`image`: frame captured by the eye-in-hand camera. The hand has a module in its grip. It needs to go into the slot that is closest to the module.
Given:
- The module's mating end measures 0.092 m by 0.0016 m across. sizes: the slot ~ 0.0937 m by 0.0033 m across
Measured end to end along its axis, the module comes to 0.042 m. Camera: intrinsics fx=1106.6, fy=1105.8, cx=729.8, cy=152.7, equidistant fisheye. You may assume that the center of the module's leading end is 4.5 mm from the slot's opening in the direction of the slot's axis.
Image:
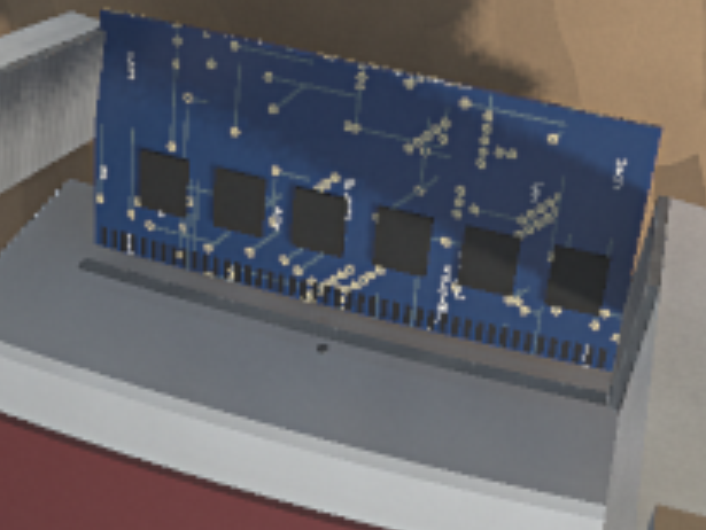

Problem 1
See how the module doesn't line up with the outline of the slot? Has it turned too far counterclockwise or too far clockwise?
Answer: clockwise
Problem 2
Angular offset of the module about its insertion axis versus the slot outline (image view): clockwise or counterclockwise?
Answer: clockwise
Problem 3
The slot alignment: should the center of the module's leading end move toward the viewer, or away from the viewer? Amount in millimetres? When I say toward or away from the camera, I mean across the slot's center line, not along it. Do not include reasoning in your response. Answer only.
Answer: 1 mm toward
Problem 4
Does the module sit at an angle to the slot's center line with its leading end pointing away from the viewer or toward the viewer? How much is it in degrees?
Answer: 9° toward
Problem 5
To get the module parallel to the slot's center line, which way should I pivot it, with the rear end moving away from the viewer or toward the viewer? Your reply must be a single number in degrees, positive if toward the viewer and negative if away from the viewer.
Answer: 9
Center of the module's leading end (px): (338, 307)
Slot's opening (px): (330, 332)
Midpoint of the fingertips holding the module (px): (361, 162)
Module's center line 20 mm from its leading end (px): (347, 195)
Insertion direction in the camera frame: [-0.26, 0.85, 0.45]
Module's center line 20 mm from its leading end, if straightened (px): (347, 205)
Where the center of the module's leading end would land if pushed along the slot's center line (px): (336, 328)
